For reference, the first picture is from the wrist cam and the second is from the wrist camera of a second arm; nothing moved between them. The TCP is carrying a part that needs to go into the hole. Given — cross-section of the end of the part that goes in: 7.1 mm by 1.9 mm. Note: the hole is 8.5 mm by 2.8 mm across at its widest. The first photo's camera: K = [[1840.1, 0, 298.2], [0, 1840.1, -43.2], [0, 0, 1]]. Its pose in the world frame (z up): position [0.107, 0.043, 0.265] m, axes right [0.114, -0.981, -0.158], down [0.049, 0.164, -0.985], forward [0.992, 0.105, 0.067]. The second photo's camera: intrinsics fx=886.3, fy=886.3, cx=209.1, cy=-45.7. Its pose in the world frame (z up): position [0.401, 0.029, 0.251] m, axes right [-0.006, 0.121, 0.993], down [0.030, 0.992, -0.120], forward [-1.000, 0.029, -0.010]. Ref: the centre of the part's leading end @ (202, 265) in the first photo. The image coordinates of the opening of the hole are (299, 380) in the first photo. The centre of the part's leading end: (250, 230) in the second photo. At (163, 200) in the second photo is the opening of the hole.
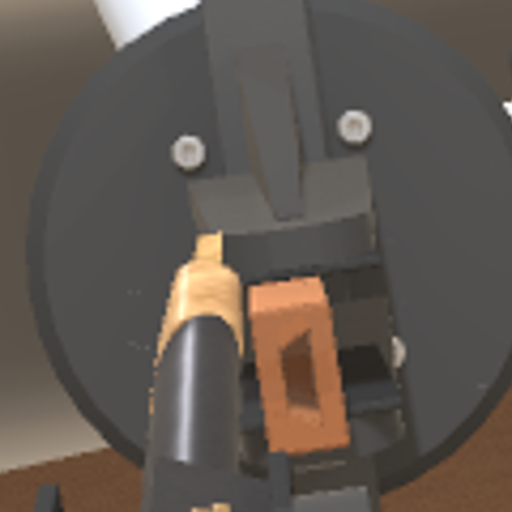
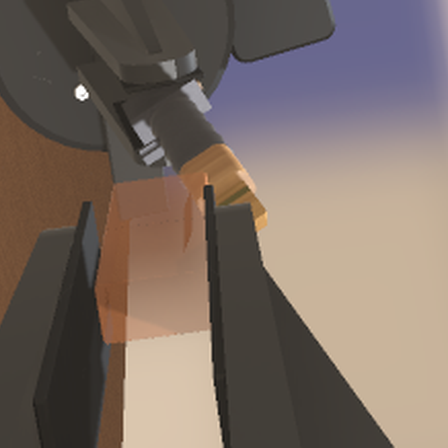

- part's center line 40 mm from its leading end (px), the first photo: (192, 455)
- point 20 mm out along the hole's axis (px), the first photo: (307, 423)
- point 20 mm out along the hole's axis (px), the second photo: (166, 146)
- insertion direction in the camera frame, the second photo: [0.03, 0.17, -0.99]
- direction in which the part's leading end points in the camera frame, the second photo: [0.24, 0.11, -0.97]
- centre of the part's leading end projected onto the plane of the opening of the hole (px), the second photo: (251, 235)
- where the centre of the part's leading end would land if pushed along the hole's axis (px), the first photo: (202, 263)
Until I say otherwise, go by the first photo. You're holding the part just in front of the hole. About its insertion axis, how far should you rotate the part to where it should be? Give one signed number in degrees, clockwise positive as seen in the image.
-22°
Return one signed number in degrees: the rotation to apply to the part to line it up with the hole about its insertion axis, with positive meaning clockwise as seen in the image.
-22
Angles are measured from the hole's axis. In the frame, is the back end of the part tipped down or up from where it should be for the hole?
down
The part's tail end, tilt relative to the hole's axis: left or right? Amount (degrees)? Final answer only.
0°
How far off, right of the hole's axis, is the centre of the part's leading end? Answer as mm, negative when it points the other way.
-9
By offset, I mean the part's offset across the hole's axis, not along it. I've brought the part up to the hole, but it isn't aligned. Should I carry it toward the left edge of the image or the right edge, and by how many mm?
The right edge, 9 mm
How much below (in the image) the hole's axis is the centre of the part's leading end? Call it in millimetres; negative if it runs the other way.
-11
